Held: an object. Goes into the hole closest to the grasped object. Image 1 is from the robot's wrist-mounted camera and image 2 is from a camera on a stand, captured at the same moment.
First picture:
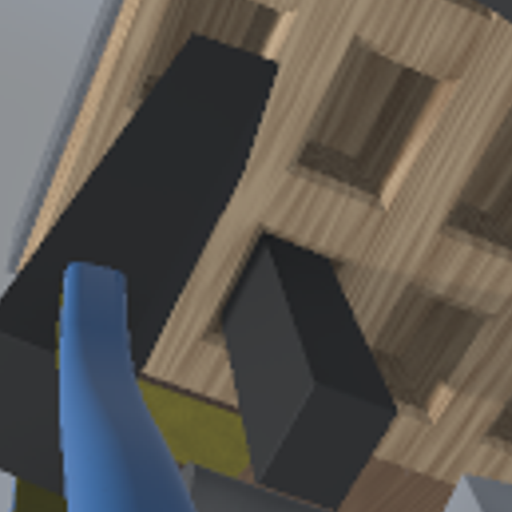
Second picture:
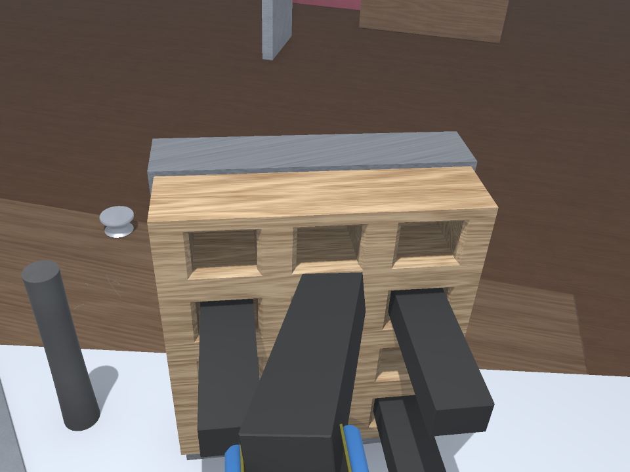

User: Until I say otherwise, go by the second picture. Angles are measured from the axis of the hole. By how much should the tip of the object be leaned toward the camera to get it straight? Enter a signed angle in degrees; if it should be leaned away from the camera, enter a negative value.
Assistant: 18°
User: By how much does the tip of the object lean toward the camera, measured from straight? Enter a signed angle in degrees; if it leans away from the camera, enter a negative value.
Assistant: -18°
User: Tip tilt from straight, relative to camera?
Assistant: 18° away from the camera.
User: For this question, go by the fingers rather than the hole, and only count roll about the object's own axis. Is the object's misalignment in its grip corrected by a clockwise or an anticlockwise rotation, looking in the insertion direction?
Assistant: Anticlockwise
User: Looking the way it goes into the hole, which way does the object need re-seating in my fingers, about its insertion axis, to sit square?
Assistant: Counterclockwise
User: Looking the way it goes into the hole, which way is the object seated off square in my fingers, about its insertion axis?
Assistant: Clockwise
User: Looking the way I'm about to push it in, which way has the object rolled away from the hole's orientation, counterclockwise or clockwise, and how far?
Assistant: Counterclockwise, 8°.
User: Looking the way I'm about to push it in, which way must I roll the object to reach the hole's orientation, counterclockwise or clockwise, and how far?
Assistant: Clockwise, 8°.
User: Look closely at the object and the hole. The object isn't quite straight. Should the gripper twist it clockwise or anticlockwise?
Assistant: clockwise
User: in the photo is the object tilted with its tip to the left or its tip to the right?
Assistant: right
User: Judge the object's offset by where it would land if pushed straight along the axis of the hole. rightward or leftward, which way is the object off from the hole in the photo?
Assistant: leftward
